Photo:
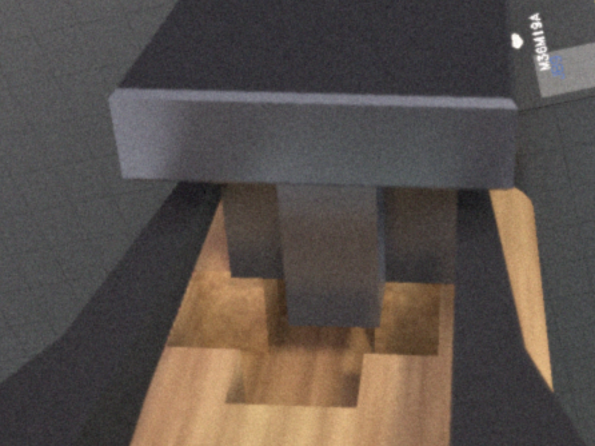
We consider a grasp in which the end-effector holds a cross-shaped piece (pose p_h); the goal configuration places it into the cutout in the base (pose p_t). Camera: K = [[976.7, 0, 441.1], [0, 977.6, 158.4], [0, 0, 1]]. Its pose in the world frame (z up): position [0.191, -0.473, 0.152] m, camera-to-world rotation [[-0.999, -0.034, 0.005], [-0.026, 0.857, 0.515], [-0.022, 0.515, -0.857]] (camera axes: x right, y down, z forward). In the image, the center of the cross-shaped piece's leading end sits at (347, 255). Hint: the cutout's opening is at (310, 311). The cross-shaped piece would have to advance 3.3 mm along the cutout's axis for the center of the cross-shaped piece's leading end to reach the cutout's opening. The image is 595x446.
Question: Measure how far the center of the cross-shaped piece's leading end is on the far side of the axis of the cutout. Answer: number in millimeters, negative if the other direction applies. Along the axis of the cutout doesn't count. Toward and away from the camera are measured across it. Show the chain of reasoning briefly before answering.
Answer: Leading end at (347, 255), cutout at (310, 311)
Gap along the axis ≈ 3.3 mm
Pushed straight in, it lands at (348, 270)
Its miss has a component of 39.0 px to the far side
Scale that way ≈ 3.49 px/mm
Offset = 39.0 / 3.49 = 11.2 mm
So: +11.2
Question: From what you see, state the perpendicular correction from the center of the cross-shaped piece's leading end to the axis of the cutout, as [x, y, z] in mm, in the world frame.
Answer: [5.3, 0.0, 12.1]
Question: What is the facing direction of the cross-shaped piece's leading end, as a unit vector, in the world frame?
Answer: [-0.01, 1.00, 0.01]
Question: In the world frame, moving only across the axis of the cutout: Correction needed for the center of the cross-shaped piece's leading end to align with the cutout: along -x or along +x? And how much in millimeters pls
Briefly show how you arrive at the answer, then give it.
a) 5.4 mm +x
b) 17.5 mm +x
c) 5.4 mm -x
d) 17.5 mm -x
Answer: Move right ≈ -7.0 mm, along [-0.99, 0.00, -0.14]
Move to the far side ≈ -11.2 mm, along [0.14, 0.00, -0.99]
x: -7.0 × -0.99 + -11.2 × 0.14 = 5.4 mm
So: a
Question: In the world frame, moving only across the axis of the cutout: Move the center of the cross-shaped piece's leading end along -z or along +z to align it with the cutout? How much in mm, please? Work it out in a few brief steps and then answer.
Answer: Move right ≈ -7.0 mm, along [-0.99, 0.00, -0.14]
Move to the far side ≈ -11.2 mm, along [0.14, 0.00, -0.99]
z: -7.0 × -0.14 + -11.2 × -0.99 = 12.1 mm
So: +z, 12.1 mm
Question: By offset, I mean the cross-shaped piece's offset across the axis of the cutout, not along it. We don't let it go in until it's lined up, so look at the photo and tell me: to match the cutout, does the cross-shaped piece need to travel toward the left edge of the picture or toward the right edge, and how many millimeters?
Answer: Toward the left edge, 7.0 mm
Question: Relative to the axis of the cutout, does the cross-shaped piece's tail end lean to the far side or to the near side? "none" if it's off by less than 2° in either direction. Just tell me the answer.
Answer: none
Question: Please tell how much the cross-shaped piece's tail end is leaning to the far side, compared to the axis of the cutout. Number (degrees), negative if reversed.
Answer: +1
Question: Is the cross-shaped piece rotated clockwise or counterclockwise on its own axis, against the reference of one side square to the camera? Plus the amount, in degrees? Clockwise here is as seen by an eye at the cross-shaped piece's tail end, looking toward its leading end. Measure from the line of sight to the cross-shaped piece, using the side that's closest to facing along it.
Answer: Clockwise, 8°
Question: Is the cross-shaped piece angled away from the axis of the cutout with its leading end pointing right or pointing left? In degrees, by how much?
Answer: Right, 1°
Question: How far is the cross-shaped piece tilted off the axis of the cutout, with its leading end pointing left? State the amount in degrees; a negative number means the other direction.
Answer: -1
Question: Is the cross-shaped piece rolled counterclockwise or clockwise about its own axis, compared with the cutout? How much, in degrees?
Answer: Clockwise, 1°
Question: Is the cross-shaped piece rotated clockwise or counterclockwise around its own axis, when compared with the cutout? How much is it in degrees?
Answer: Clockwise, 1°
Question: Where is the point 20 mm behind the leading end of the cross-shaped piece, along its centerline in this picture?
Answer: (343, 162)
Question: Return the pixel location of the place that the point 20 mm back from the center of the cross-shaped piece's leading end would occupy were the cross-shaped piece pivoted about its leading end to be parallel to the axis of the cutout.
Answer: (345, 162)
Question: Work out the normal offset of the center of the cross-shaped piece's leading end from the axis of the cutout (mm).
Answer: 13.2 mm
